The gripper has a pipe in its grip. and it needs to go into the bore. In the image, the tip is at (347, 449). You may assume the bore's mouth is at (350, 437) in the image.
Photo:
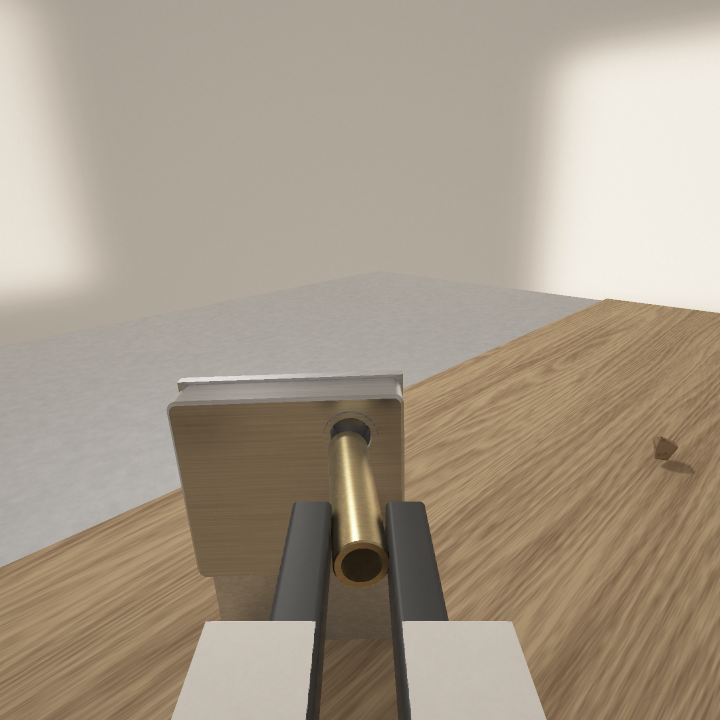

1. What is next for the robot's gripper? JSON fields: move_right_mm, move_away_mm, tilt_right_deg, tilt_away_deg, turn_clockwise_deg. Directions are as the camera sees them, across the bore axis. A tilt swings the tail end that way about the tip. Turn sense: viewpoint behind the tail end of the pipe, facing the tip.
{"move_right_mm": 0.8, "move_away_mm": -2.2, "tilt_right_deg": -5, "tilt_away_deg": 2, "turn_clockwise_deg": 0}

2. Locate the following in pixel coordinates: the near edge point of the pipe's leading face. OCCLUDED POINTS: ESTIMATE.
(348, 431)

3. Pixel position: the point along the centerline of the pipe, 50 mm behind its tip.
(360, 553)

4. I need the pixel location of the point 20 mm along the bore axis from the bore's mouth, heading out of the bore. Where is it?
(349, 469)

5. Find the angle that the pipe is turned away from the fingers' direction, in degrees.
5.0 degrees

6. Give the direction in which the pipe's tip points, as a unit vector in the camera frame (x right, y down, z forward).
[-0.08, -0.31, 0.95]

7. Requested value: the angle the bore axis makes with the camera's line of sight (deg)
29.3 degrees

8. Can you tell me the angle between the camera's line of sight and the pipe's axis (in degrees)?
29.1 degrees

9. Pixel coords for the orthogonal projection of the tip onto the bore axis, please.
(350, 443)

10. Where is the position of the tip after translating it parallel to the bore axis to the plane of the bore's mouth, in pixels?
(348, 442)

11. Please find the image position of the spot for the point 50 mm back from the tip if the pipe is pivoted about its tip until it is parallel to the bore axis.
(343, 558)
